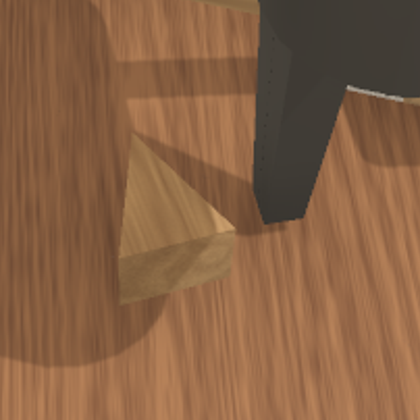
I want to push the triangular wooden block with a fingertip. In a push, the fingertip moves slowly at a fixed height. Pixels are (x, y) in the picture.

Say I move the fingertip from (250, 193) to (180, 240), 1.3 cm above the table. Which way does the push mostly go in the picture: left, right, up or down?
left

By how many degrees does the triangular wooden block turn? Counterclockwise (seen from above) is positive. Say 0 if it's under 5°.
-30
